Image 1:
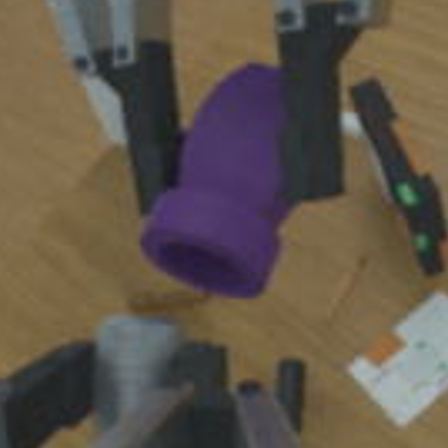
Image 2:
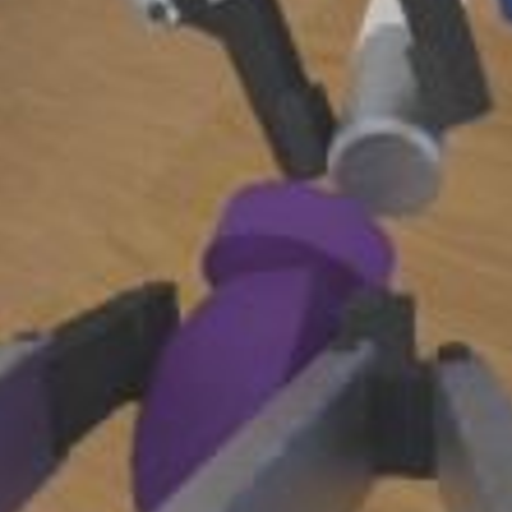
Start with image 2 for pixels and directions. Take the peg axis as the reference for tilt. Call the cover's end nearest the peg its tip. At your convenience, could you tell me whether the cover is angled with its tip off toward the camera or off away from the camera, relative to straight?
Toward
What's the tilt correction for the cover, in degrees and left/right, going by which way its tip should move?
6° left
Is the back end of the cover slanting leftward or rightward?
It slants leftward.
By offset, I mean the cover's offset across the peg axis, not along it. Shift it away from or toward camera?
Toward
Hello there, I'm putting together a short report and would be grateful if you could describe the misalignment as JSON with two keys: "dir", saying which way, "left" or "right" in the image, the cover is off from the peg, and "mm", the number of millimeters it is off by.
{"dir": "left", "mm": 11}
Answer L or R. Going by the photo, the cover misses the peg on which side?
L
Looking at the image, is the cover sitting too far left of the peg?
Yes
